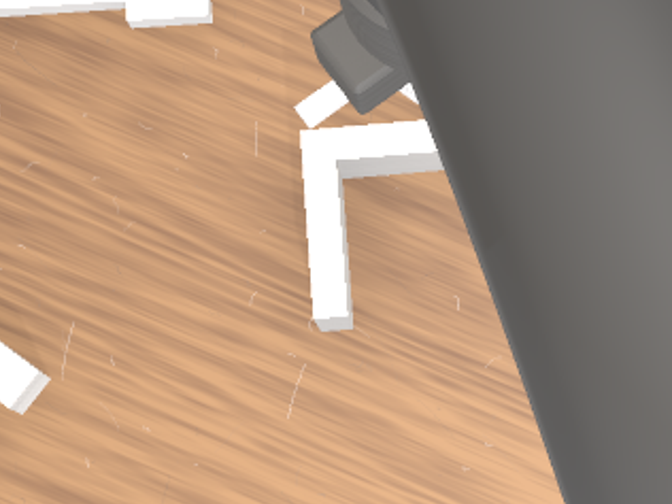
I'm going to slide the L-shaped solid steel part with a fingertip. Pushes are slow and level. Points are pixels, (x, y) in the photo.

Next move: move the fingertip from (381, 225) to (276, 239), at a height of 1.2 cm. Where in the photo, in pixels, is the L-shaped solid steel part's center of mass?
(390, 184)

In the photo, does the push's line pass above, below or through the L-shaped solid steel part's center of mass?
Below it

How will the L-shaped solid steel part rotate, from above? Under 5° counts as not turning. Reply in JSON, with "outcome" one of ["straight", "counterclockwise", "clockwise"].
{"outcome": "clockwise"}
